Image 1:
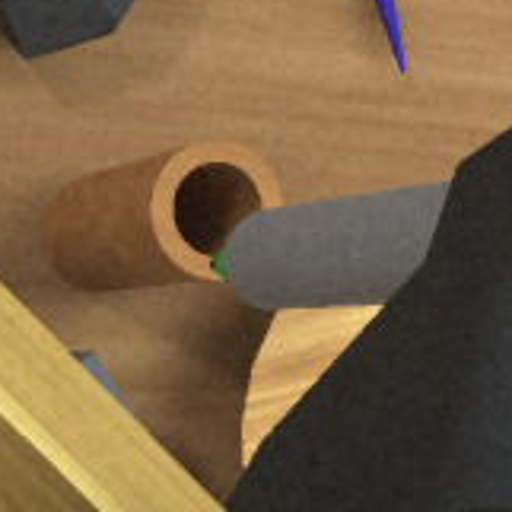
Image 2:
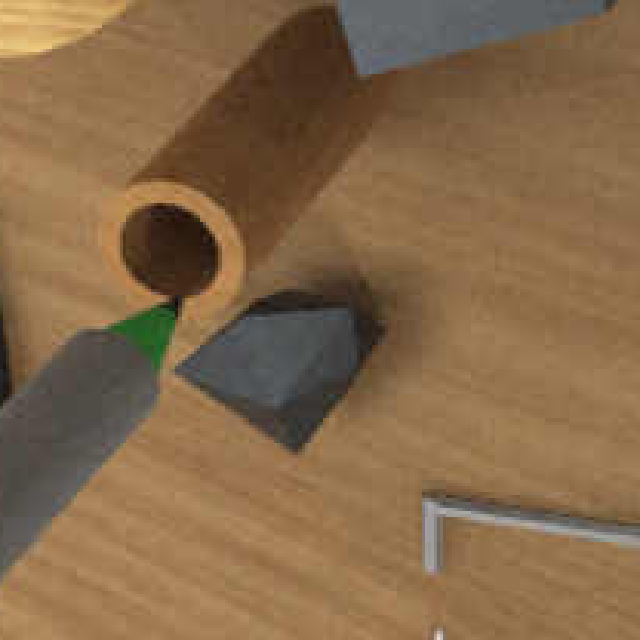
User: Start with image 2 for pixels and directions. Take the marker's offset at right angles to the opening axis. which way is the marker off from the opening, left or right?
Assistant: right
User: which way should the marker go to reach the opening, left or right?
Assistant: left
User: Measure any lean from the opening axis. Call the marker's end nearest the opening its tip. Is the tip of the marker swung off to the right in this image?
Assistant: Yes.
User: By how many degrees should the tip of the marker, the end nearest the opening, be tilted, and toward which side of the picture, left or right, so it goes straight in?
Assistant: 1.6° to the left
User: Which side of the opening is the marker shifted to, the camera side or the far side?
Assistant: The camera side, 15 mm.
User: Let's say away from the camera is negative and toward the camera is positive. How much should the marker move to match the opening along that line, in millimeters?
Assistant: -15 mm
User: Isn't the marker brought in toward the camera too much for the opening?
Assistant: Yes
